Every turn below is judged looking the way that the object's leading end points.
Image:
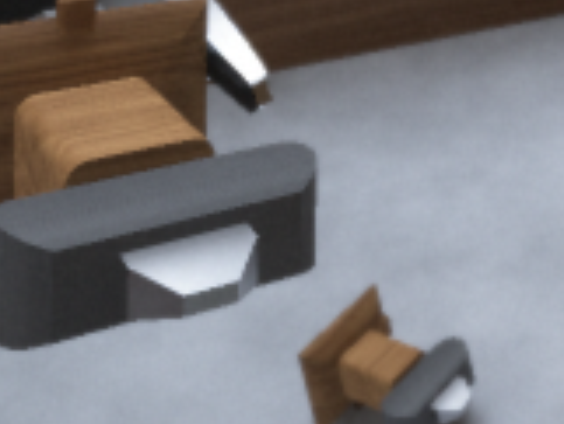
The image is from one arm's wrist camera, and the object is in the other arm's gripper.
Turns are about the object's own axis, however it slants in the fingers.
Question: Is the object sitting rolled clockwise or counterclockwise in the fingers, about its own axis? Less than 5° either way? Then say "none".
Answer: Counterclockwise
